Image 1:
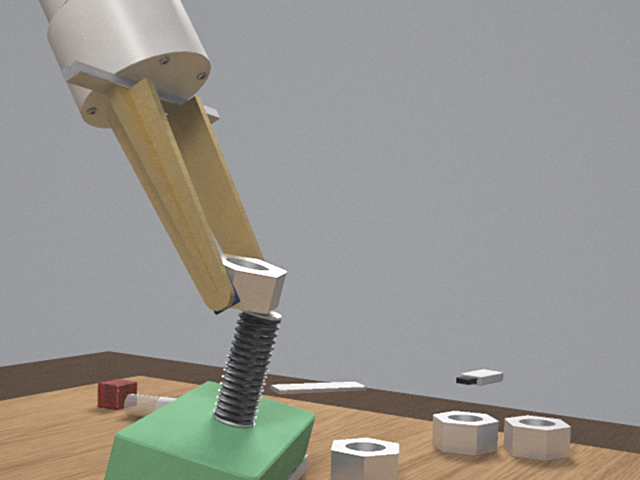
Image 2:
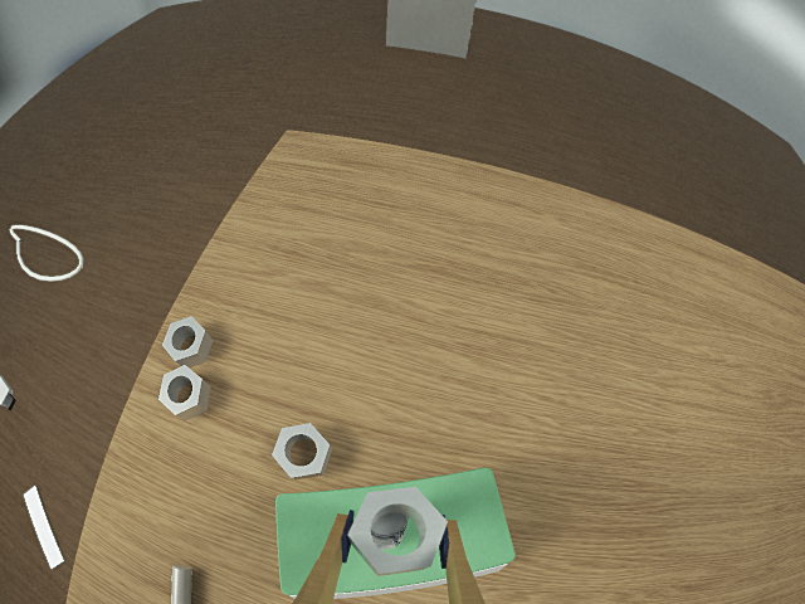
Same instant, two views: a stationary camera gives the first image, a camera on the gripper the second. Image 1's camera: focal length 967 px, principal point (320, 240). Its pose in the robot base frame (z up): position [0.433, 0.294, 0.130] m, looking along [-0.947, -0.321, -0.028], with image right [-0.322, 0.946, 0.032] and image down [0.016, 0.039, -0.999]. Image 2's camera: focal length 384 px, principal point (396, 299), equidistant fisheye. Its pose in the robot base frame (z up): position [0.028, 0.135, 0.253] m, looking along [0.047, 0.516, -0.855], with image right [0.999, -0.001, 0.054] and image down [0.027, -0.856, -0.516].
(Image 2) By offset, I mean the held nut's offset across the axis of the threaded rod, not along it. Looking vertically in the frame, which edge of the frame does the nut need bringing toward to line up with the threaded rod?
The top edge
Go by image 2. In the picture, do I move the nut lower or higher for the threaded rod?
Move it higher in the picture.
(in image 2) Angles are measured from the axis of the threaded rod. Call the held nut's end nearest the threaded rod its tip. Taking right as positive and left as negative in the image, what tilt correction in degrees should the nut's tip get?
4°
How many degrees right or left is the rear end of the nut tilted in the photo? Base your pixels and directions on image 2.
4° right.
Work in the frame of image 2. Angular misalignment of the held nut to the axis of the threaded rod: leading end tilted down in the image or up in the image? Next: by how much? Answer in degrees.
1° down
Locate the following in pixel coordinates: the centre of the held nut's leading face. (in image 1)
(239, 301)
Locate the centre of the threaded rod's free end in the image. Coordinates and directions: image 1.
(261, 311)
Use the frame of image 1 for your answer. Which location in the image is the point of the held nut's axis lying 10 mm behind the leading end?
(244, 279)
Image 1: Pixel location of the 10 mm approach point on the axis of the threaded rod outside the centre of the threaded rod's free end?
(267, 289)
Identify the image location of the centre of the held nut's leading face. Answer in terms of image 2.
(394, 536)
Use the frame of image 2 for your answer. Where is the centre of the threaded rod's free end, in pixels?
(384, 514)
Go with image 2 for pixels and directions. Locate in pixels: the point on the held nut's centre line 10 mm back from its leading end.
(396, 532)
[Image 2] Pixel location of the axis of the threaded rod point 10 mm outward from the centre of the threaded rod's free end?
(384, 509)
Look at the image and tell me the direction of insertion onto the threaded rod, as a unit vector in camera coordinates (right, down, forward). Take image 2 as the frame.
[-0.02, 0.69, 0.72]
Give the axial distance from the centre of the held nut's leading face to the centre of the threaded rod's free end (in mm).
2.1
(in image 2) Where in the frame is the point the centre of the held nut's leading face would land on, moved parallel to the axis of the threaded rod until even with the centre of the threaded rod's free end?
(394, 537)
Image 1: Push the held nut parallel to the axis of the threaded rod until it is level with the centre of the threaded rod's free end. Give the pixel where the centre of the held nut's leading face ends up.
(237, 305)
